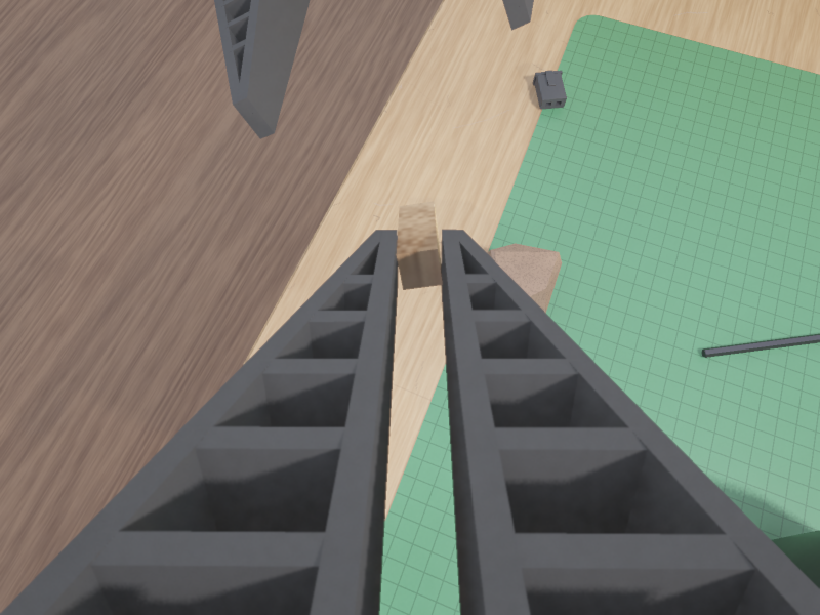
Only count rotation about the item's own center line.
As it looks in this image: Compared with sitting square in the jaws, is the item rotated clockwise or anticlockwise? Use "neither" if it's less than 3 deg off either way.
Anticlockwise

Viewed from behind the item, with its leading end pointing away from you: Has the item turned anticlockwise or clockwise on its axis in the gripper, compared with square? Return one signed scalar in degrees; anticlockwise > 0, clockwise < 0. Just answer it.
8

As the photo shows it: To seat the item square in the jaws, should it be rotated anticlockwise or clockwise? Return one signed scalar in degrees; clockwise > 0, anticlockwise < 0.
8

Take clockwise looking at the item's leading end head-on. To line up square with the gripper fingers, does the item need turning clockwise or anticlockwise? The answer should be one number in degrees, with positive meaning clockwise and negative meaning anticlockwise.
-8
